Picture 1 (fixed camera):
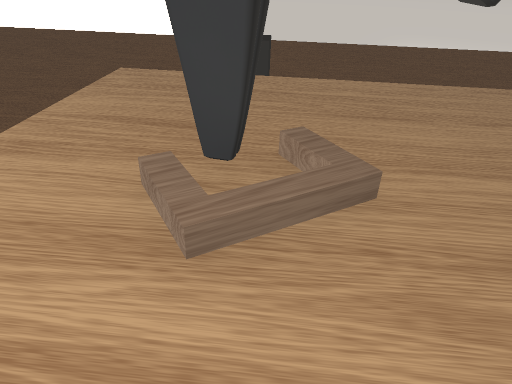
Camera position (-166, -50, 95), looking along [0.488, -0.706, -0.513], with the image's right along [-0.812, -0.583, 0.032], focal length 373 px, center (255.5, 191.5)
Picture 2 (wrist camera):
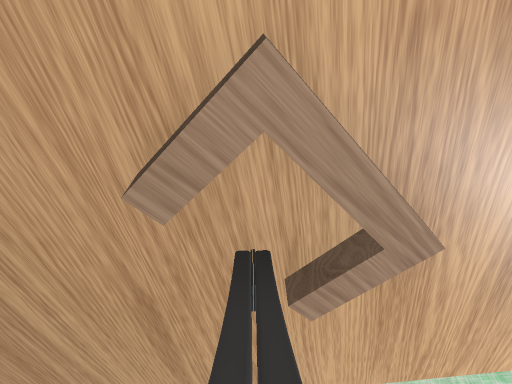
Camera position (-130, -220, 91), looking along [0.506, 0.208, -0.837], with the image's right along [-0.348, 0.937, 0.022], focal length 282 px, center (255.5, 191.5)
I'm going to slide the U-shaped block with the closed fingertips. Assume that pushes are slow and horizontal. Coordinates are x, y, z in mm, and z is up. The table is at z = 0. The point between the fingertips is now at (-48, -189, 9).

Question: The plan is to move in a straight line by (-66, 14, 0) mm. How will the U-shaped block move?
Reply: It slides along with almost no turn.

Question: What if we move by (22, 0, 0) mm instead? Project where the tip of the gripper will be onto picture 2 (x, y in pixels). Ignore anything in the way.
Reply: (236, 294)

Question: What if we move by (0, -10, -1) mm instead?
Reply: (230, 254)

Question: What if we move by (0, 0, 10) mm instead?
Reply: (253, 281)

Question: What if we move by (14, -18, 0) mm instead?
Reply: (202, 274)

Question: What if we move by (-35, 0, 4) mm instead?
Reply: (288, 202)

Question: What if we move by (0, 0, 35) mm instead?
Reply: (254, 346)
